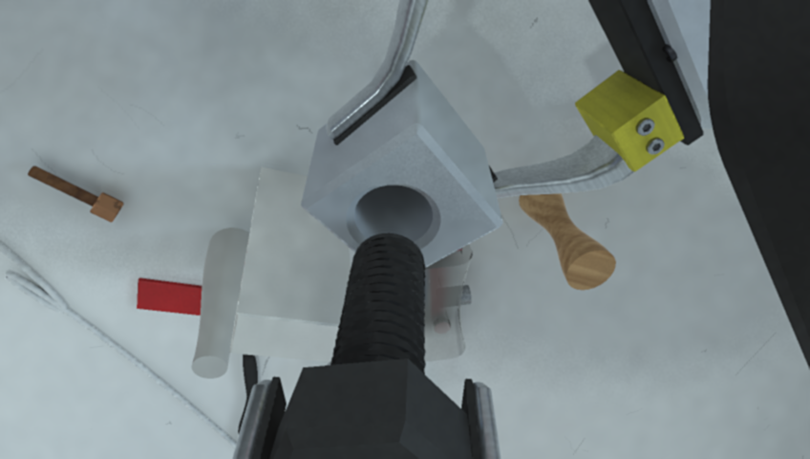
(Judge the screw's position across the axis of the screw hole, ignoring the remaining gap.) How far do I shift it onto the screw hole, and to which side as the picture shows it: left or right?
1 mm to the right

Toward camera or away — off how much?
11 mm away from the camera.

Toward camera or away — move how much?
11 mm toward the camera.

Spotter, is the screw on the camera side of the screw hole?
No

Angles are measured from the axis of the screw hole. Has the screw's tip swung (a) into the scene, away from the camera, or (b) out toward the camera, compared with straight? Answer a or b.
a

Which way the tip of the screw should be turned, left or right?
It should be turned to the left.

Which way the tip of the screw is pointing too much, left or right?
It points too much to the right.
